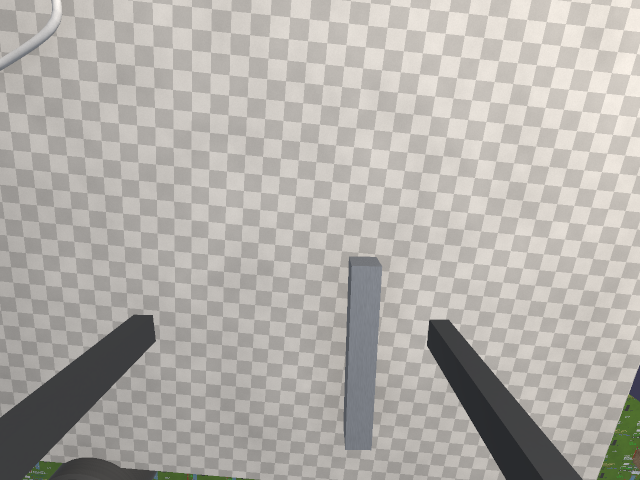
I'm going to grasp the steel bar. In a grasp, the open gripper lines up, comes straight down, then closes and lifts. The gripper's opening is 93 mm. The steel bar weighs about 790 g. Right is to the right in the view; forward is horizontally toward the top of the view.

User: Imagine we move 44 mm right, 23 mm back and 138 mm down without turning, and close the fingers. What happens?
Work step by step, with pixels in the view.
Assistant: Open fingertips: [305, 267] and [423, 268]
Their height above the table: 15 mm
Way in: clear.
The fingers overlap it by 11 mm from their tips.
Width at the pads: 22 mm
Once gripped, the pads press on it head-on.
Weight: about 790 g
Center of mass: [360, 355], 79 mm horizontally from the middle of where it's gripped
That's more twist than the pads can resist.
Answer: It swings in the fingers, since they grip too far from its center of mass.

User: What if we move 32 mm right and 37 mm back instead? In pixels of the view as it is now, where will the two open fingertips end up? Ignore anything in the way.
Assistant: [254, 418] and [507, 422]
